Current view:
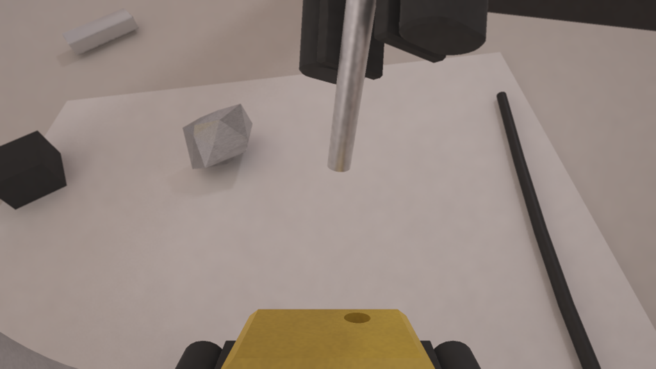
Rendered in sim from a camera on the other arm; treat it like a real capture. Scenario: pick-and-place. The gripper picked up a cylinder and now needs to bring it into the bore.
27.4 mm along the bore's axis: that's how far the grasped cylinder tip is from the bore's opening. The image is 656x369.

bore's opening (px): (357, 317)
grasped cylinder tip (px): (338, 165)
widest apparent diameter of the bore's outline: 27 px
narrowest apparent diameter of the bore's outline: 11 px
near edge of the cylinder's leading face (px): (337, 171)
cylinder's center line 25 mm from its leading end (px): (358, 21)
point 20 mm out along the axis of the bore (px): (357, 207)
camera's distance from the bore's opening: 7.1 cm
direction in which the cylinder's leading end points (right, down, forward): [-0.10, 0.84, 0.54]
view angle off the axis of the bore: 68 degrees
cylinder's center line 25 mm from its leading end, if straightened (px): (338, 29)
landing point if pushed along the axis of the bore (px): (338, 311)

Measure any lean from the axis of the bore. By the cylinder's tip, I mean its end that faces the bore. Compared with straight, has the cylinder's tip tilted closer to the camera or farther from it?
Farther from the camera.

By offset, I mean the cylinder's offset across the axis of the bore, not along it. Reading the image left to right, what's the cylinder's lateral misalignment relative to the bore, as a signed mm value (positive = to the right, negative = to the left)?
-3.4 mm

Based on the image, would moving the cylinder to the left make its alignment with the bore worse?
Yes

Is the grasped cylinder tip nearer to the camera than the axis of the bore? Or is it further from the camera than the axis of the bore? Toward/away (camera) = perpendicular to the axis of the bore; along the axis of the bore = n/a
further

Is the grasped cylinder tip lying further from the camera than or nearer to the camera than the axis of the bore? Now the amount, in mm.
further, 2.7 mm

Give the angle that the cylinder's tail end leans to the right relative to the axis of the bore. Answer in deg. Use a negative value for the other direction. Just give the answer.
7

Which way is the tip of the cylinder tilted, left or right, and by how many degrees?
Left, 7 degrees
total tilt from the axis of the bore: 31 degrees
